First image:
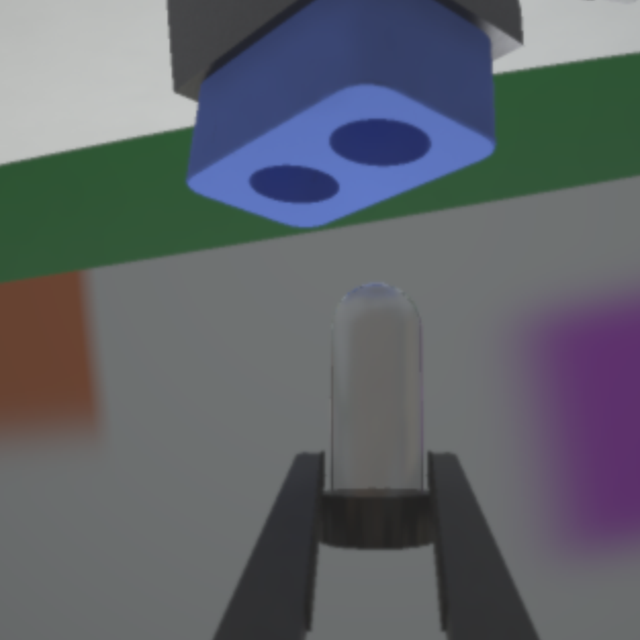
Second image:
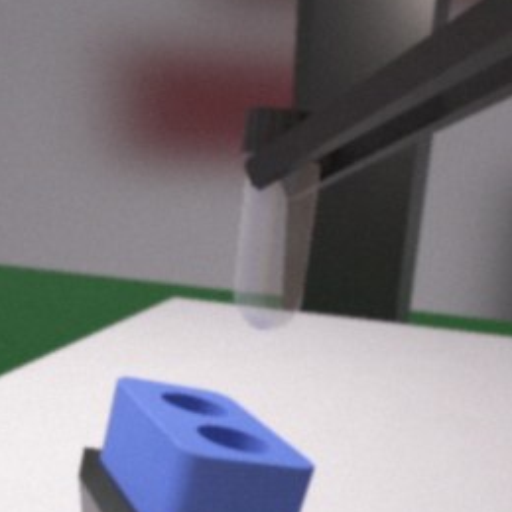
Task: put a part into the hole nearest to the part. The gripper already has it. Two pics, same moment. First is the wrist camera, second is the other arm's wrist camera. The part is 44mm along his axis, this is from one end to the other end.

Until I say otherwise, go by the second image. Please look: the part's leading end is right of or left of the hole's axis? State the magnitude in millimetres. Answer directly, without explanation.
0 mm

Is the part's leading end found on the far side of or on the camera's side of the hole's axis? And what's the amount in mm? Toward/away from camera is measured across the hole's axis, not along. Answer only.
0 mm

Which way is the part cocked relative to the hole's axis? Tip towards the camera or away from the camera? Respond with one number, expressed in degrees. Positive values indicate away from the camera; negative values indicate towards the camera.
-1

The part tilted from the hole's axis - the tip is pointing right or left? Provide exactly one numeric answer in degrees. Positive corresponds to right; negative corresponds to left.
8

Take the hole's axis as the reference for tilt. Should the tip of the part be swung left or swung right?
It should be swung left.
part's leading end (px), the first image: [376, 284]
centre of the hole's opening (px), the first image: [380, 143]
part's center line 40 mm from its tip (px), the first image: [376, 516]
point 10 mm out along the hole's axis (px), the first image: [378, 192]
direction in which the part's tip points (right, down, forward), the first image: [0.00, -0.96, 0.27]
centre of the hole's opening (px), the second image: [233, 438]
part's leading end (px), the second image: [263, 329]
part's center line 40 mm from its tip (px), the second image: [287, 139]
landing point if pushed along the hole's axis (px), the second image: [232, 438]
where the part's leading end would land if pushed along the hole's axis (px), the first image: [381, 144]
